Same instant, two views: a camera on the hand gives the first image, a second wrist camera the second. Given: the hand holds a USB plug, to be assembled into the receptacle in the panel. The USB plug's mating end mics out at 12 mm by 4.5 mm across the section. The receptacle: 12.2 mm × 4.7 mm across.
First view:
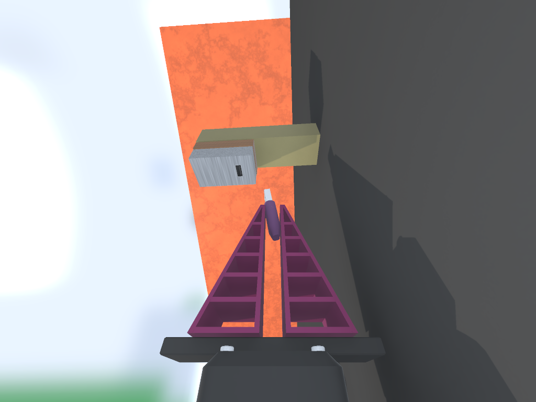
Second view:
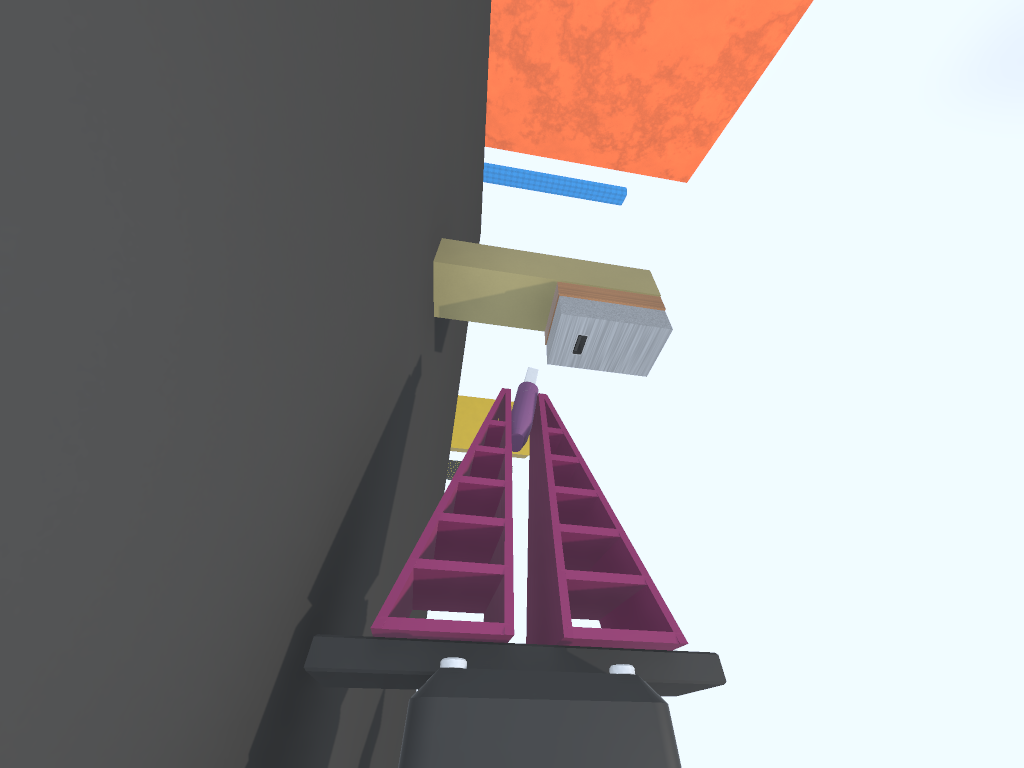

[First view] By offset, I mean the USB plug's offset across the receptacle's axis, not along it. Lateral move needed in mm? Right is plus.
-25 mm
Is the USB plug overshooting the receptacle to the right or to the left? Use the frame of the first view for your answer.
right
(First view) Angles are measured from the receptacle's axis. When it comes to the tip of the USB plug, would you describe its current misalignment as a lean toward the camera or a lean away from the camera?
Toward
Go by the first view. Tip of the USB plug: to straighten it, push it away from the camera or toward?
Away
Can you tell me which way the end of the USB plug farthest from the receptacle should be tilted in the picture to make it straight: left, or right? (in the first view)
Left
